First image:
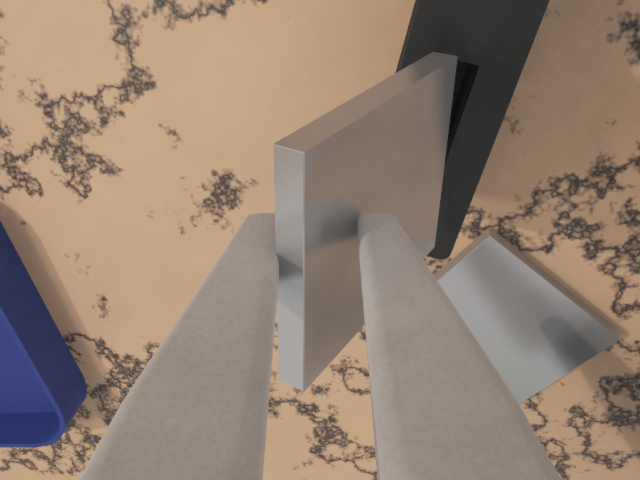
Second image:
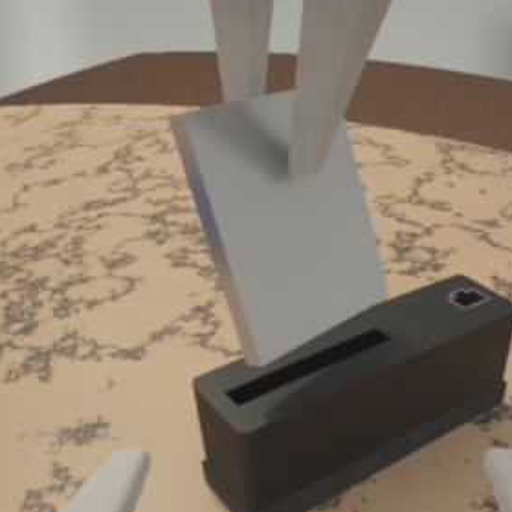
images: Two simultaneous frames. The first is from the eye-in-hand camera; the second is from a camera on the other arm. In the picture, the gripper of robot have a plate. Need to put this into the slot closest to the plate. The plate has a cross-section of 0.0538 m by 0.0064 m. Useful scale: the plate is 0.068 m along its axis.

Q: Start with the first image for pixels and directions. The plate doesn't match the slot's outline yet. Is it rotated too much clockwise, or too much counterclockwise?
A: It's rotated too much counterclockwise.

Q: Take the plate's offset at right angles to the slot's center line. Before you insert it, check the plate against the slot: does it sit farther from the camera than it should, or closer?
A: Closer

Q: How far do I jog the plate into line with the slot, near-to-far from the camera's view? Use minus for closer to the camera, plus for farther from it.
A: +4.9 mm

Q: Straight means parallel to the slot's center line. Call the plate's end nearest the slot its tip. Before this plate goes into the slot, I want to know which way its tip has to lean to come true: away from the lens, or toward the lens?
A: Toward the lens

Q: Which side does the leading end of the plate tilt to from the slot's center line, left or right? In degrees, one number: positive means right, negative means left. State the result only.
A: 21.6

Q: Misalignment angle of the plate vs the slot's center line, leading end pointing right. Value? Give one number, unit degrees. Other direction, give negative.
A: 21.6
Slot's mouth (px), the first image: [433, 156]
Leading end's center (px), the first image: [434, 156]
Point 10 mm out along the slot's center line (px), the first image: [431, 172]
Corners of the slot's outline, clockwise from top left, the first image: [449, 58], [479, 65], [418, 239], [394, 232]
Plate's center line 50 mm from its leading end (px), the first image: [338, 239]
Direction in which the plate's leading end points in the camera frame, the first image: [0.52, -0.44, 0.73]
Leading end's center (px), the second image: [323, 328]
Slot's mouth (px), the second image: [312, 363]
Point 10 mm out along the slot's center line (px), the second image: [311, 335]
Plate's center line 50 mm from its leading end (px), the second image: [276, 159]
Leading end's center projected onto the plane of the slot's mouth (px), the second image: [323, 356]
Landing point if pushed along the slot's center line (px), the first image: [435, 139]

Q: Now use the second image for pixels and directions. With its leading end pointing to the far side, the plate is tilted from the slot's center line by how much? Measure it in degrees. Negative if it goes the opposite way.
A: -16.5

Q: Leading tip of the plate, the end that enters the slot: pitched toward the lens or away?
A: Toward the lens

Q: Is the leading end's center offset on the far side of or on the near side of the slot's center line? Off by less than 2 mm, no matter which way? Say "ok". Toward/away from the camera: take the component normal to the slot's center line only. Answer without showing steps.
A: Far side

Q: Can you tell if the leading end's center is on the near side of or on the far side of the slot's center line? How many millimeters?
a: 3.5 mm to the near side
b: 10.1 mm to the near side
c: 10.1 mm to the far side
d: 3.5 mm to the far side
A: d
